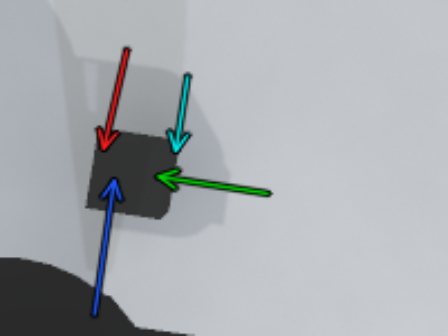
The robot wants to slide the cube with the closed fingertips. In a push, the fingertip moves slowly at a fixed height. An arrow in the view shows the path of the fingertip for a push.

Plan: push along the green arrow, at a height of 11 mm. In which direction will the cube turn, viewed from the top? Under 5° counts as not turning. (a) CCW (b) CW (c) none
c
